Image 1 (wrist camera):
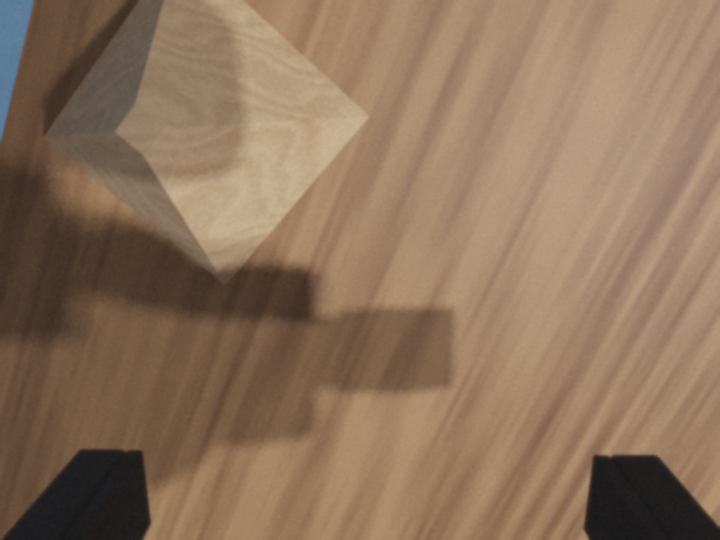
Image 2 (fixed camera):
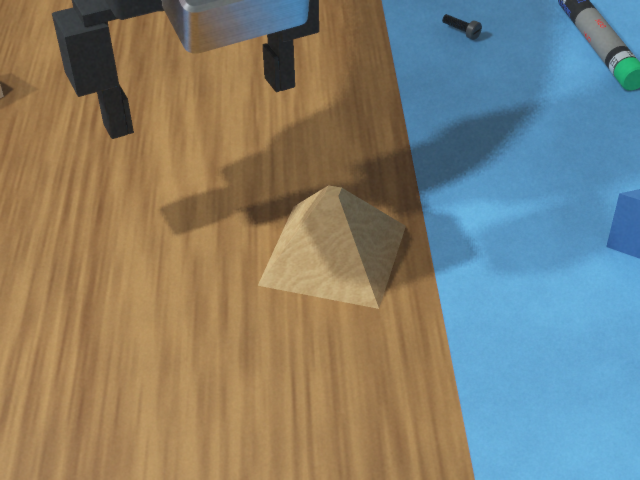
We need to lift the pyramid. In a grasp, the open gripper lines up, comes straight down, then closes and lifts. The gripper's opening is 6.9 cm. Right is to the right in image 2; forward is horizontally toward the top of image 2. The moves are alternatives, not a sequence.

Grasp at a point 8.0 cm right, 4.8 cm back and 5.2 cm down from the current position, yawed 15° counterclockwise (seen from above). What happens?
It slips out as the fingers close.

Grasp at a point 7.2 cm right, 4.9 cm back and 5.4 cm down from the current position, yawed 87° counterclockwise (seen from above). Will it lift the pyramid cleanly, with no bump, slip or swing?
No
